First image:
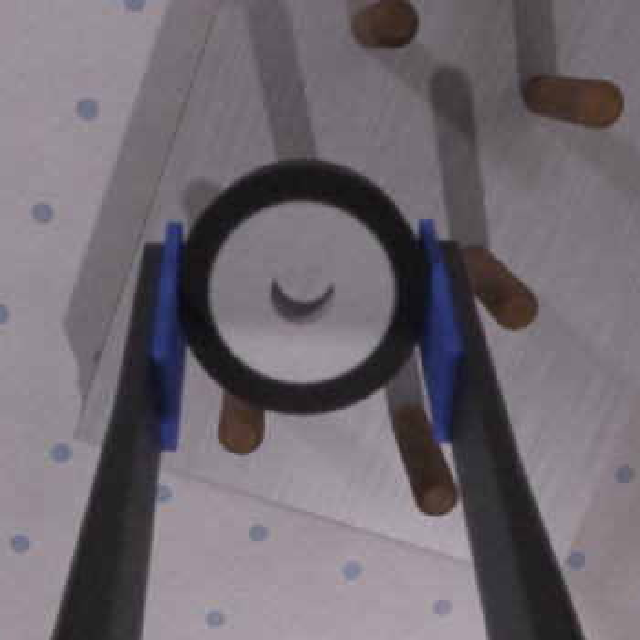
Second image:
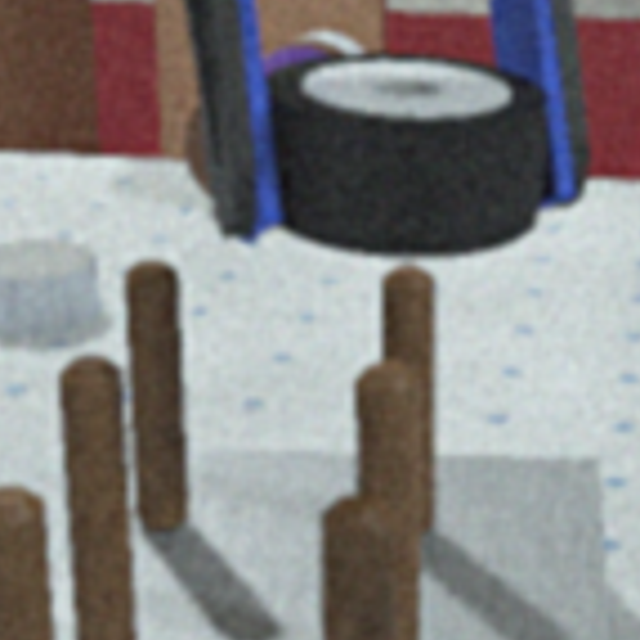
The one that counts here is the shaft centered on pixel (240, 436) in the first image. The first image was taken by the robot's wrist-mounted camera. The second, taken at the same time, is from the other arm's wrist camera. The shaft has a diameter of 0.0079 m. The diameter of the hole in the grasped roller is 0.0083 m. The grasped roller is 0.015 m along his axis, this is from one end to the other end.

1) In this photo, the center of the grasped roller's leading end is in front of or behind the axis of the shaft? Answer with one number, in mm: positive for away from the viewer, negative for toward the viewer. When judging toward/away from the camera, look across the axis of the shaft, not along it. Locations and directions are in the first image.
-32

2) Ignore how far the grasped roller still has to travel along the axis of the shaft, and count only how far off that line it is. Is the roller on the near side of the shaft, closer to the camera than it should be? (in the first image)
Yes

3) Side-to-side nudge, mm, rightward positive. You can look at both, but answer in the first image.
-9 mm

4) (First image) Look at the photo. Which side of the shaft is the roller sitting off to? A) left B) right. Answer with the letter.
B

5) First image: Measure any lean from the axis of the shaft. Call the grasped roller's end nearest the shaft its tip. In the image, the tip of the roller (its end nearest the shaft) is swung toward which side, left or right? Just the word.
right

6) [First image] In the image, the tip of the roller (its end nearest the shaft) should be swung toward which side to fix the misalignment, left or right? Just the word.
left

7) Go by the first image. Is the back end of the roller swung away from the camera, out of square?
No

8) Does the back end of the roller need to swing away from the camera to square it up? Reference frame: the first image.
Yes
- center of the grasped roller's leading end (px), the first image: (304, 273)
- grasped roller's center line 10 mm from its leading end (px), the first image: (303, 286)
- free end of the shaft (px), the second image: (408, 269)
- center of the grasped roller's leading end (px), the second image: (400, 213)
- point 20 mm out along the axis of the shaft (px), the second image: (407, 128)
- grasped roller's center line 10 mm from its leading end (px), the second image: (404, 131)
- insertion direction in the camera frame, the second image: [-0.01, 0.95, 0.31]
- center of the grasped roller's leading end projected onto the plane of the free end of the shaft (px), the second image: (400, 360)
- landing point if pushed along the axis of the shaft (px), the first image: (301, 248)
